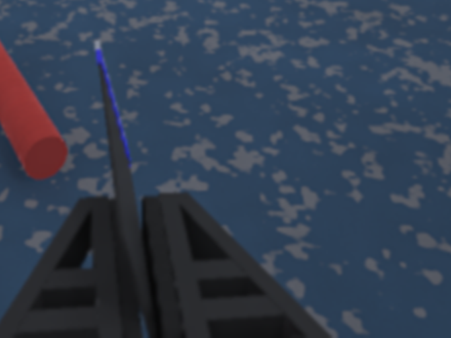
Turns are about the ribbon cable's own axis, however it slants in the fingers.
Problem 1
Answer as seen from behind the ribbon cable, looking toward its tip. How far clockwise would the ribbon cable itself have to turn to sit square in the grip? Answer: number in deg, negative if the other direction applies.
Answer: +15
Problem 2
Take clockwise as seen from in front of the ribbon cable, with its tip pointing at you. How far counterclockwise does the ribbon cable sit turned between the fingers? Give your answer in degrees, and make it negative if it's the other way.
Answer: -15
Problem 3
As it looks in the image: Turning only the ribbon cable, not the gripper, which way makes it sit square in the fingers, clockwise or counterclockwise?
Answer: clockwise
